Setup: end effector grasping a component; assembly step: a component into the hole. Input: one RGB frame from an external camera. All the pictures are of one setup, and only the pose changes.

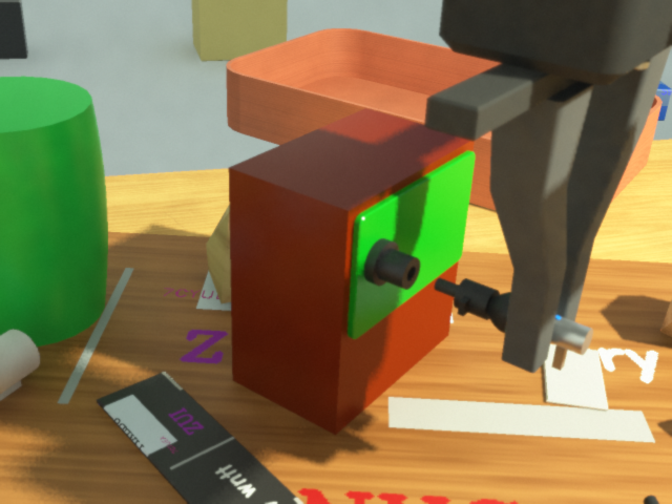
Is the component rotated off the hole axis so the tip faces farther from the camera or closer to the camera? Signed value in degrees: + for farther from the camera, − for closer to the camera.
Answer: 0
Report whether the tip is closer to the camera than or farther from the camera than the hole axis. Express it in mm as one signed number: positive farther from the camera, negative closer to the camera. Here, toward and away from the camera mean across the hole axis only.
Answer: 0.0
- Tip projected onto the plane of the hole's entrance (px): (411, 273)
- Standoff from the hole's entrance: 8.9 mm

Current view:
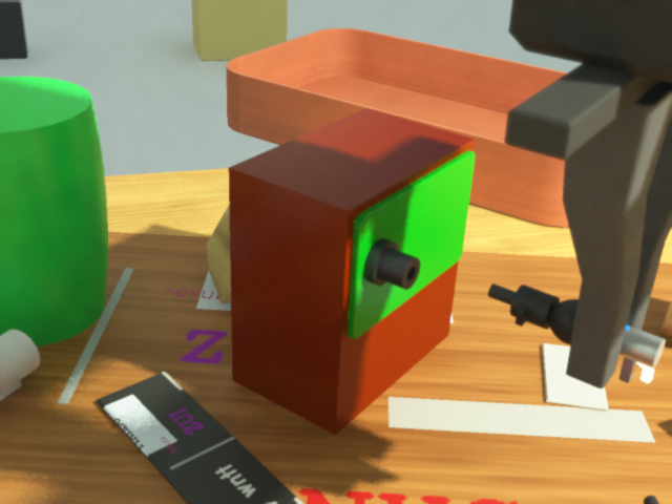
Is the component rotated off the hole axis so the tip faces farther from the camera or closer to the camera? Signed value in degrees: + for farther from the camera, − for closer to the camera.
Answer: 0
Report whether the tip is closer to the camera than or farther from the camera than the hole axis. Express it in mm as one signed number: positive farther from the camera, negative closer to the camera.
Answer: -8.4
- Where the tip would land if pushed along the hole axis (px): (404, 257)
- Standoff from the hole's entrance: 27.7 mm

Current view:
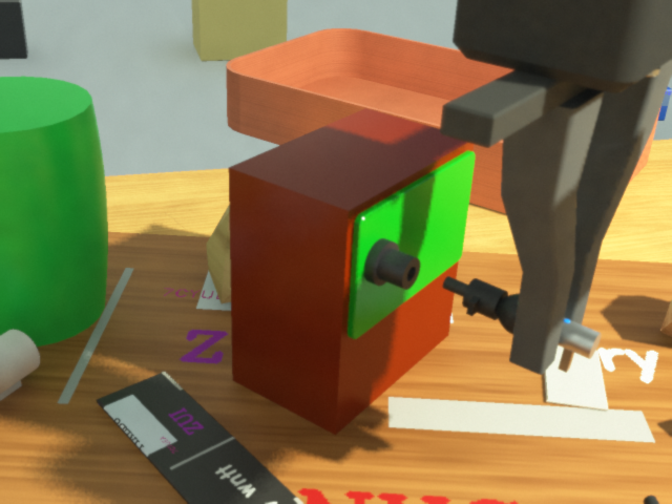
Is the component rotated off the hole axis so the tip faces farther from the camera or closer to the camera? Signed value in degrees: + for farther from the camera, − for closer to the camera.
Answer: -3
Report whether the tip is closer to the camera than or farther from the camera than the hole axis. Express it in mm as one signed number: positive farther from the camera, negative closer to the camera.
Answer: 1.9
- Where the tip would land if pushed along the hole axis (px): (415, 270)
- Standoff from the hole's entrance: 10.4 mm

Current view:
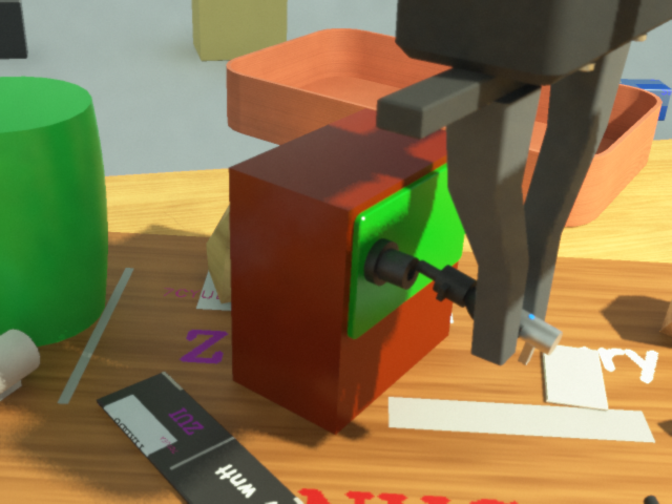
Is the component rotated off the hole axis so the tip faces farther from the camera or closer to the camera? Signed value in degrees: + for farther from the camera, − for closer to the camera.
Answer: -6
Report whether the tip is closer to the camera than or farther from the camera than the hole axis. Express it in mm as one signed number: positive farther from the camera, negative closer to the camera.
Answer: 1.9
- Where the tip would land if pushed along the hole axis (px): (417, 264)
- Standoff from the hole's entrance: 0.5 mm

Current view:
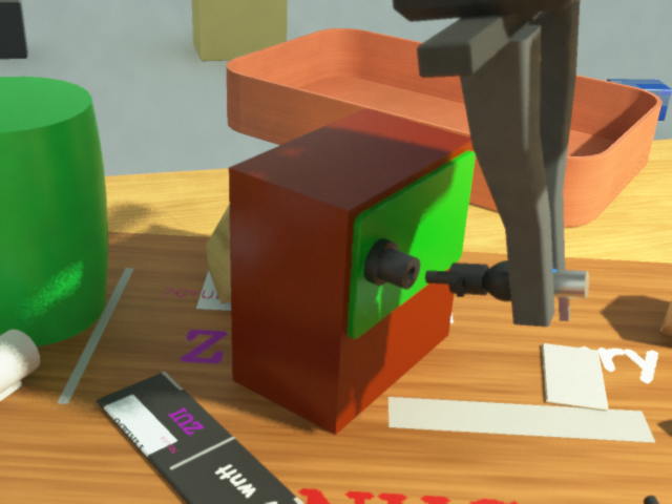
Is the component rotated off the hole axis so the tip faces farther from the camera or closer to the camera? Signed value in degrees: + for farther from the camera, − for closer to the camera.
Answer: -4
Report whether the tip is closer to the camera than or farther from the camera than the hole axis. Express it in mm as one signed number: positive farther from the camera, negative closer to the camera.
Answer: 1.2
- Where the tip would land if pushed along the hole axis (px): (414, 271)
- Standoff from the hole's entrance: 4.4 mm

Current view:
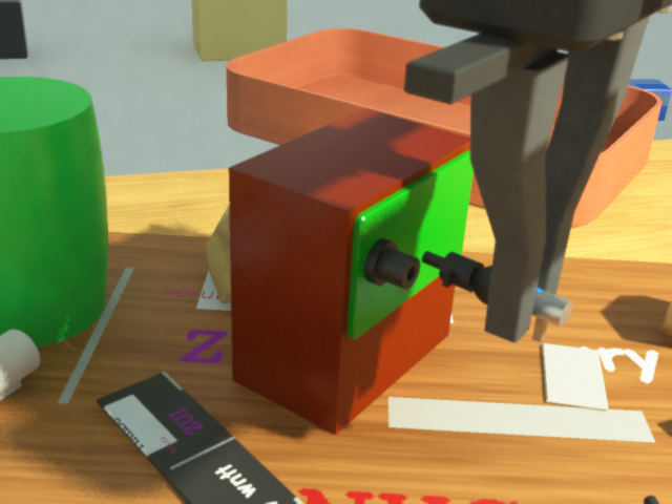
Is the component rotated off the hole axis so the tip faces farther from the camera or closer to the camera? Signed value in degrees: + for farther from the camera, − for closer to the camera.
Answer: 2
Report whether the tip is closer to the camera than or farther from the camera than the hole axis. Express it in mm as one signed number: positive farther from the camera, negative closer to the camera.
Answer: 2.9
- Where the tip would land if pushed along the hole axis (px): (422, 255)
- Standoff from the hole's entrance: 0.8 mm

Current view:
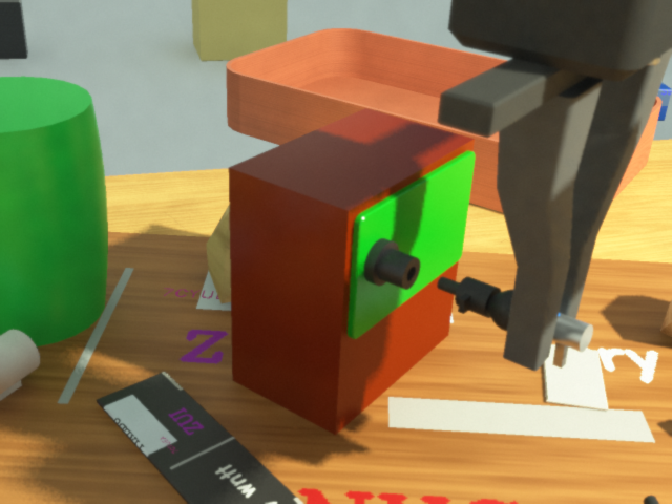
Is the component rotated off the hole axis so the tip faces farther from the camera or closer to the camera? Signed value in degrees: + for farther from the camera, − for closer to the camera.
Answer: 5
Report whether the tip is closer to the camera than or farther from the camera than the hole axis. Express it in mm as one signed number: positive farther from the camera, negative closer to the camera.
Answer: 1.2
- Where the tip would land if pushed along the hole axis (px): (413, 272)
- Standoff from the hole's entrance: 9.2 mm

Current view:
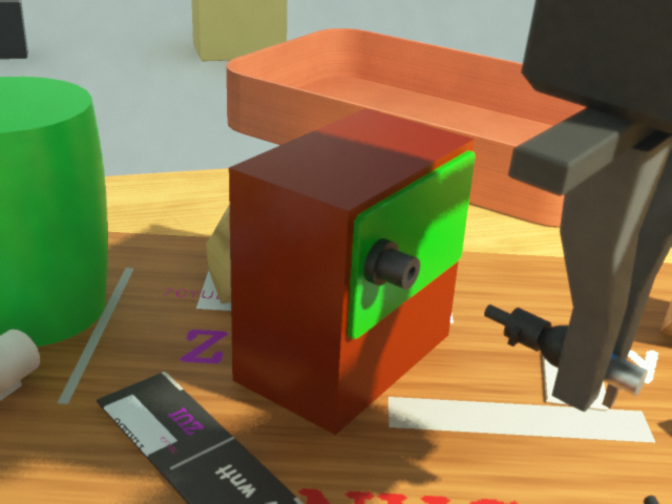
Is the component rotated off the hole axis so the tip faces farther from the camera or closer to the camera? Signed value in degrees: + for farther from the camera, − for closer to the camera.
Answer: 0
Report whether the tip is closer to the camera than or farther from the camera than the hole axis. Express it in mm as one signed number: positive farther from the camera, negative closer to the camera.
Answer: 2.9
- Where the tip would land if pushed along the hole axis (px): (413, 280)
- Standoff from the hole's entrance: 24.8 mm
